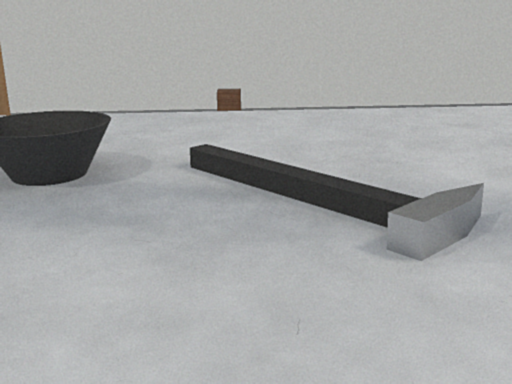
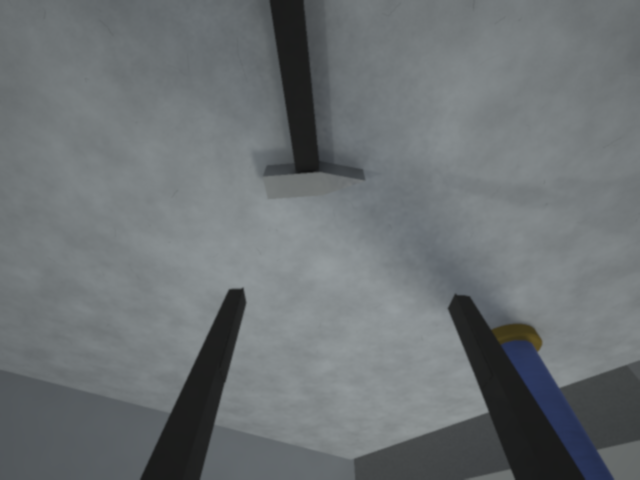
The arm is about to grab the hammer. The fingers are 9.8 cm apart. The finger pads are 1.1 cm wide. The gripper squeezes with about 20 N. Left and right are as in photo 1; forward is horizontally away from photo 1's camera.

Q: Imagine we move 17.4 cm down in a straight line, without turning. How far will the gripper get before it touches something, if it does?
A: All the way
